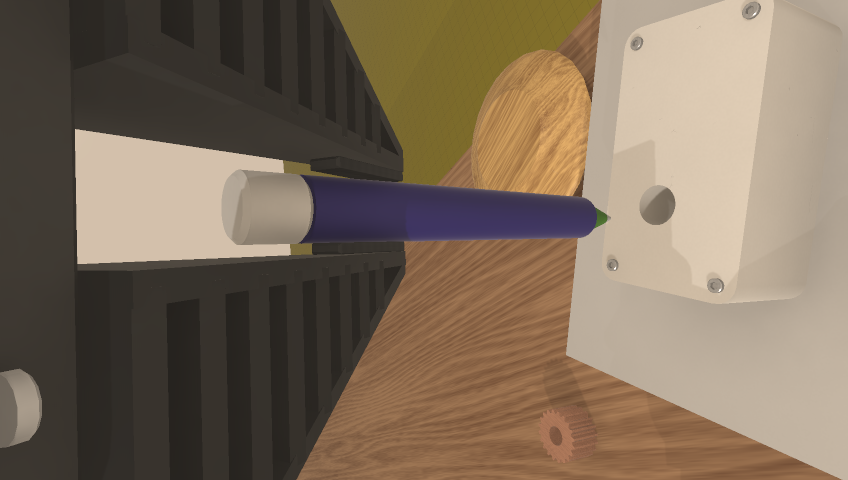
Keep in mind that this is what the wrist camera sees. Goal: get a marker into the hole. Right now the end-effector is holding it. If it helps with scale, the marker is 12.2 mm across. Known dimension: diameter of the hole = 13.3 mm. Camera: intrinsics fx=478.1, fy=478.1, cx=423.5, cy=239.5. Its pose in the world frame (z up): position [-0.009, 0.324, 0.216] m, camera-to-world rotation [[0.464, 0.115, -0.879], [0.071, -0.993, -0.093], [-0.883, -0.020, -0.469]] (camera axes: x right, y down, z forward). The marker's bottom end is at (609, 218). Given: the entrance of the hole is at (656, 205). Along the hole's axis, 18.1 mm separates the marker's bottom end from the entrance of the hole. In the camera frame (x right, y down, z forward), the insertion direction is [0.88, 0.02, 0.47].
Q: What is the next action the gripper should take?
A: Tilt the marker's tail end 12.4 degrees away from the camera, pivoting on its leading end. Shift the marker 5.4 mm up in the image and 3.1 mm towards the camera. Then slide it straight in.

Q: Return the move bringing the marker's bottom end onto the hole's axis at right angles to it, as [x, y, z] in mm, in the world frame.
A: [3.1, 5.4, 0.0]

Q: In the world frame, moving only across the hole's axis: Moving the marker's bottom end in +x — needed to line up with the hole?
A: Yes

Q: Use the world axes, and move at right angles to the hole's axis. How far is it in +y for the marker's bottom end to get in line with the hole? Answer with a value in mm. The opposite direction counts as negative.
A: 5.4

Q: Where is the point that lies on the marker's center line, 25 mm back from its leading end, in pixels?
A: (564, 217)

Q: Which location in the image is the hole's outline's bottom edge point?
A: (654, 225)

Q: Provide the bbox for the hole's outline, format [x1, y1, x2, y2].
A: [639, 185, 675, 225]

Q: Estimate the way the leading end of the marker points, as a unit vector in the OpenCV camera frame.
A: [0.76, -0.01, 0.65]

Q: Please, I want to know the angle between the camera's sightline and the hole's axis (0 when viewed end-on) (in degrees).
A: 36.4
